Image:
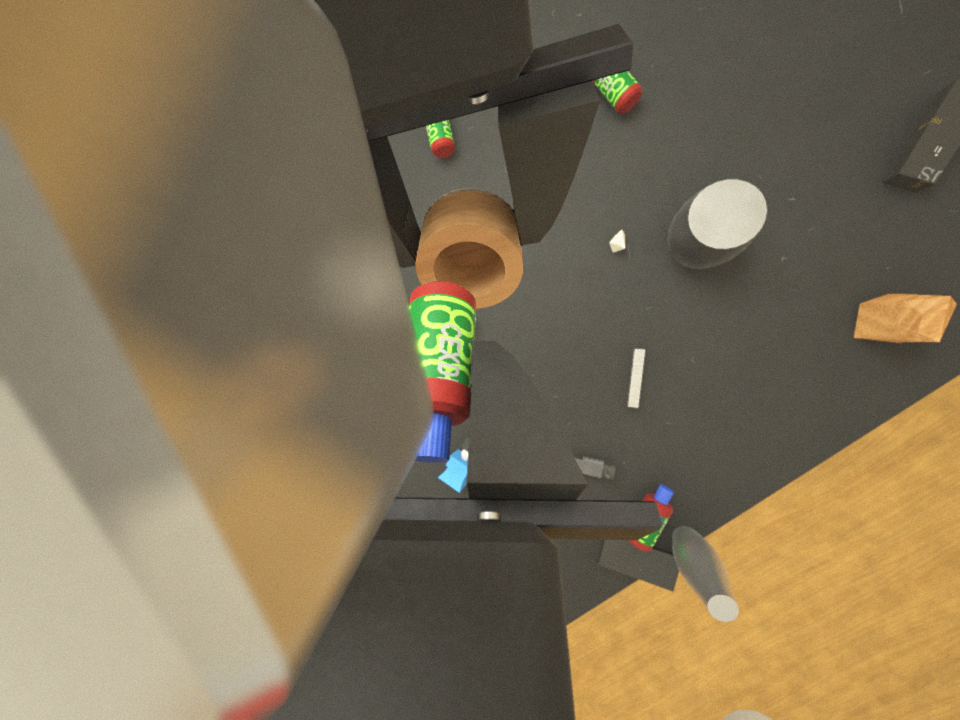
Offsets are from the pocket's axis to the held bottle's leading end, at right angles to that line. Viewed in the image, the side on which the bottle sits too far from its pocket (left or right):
Left

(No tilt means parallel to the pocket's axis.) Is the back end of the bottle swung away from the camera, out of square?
Yes

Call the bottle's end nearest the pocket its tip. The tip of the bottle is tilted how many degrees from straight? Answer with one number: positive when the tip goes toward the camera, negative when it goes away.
+10°
